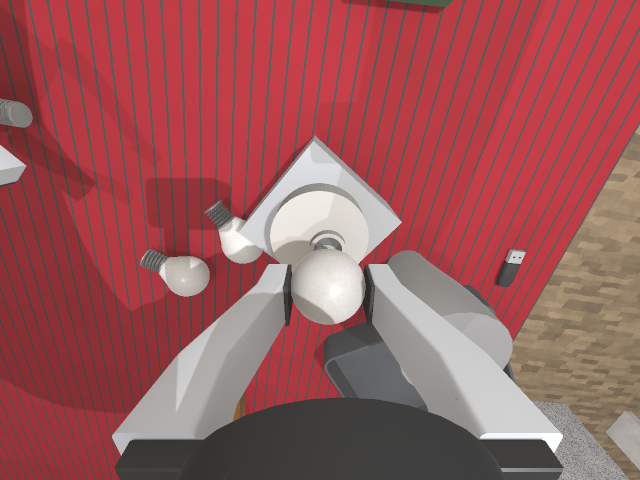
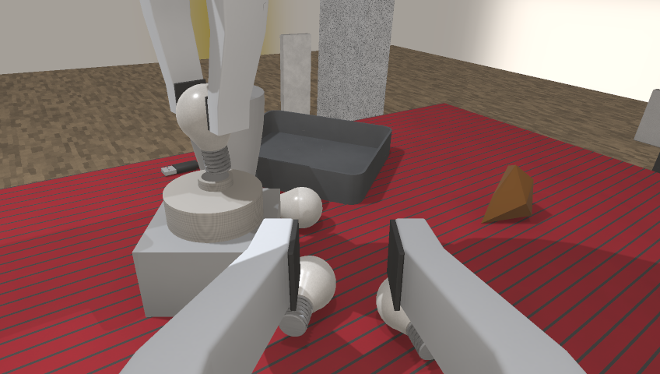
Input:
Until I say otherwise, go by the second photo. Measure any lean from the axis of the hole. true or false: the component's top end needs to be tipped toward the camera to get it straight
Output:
false

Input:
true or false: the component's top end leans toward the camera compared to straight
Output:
true

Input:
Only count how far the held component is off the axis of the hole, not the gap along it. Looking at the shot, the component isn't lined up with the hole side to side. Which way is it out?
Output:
Right

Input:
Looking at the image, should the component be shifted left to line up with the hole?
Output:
Yes

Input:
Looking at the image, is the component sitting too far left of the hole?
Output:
No

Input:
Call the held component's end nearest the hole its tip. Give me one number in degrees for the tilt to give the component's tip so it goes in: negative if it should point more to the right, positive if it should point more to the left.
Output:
+6°

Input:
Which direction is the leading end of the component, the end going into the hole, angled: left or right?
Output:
right

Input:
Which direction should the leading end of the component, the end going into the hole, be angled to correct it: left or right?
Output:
left
